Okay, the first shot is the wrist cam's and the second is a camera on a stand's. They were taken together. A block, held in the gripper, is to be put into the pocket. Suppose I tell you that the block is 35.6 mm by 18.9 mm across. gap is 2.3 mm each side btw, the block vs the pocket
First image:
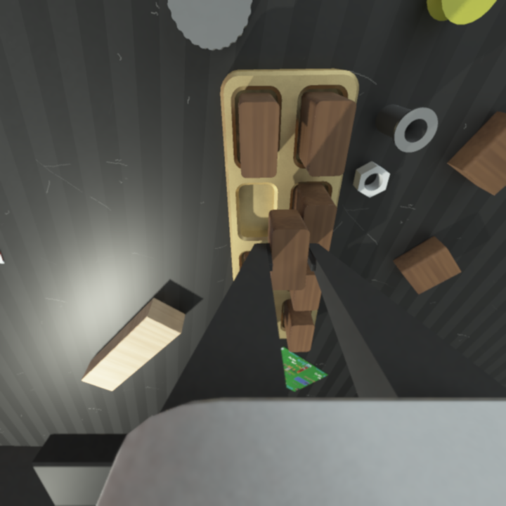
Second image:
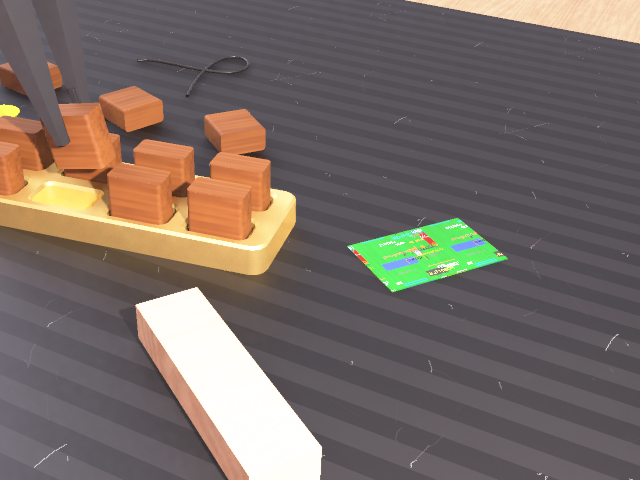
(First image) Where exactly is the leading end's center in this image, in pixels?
(282, 236)
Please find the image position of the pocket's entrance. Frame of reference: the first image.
(256, 213)
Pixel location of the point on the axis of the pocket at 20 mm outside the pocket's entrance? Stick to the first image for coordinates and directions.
(258, 229)
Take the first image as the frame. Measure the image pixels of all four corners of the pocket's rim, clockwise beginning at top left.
(238, 186), (275, 185), (272, 238), (240, 239)
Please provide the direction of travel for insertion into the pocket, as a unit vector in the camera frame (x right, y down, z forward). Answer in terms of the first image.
[-0.04, -0.59, 0.81]
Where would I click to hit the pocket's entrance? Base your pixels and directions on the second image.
(66, 195)
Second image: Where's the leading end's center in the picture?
(86, 162)
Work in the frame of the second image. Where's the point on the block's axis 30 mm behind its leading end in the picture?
(72, 119)
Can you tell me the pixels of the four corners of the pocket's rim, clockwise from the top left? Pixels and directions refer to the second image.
(28, 198), (47, 181), (103, 192), (85, 209)
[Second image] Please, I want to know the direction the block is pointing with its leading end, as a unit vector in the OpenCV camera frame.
[0.16, 0.84, 0.51]
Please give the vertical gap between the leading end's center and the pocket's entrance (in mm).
17.4 mm
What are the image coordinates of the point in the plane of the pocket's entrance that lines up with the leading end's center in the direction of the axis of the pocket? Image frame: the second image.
(89, 185)
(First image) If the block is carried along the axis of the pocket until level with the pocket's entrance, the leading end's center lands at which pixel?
(279, 222)
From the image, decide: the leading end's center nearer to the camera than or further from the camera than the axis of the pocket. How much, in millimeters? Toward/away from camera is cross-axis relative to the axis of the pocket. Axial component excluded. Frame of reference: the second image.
further, 9.4 mm
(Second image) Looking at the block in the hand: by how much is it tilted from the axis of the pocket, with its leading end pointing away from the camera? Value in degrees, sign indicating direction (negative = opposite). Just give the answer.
-4
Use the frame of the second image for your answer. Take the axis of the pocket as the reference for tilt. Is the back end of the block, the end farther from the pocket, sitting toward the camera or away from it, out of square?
Away from it
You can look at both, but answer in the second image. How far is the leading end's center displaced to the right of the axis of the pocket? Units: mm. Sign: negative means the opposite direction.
14.9
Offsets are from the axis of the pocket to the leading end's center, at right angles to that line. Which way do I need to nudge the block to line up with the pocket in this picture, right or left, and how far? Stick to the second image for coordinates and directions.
Left, 14.9 mm
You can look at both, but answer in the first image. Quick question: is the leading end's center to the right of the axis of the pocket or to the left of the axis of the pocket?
right
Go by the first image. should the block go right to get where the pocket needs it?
no
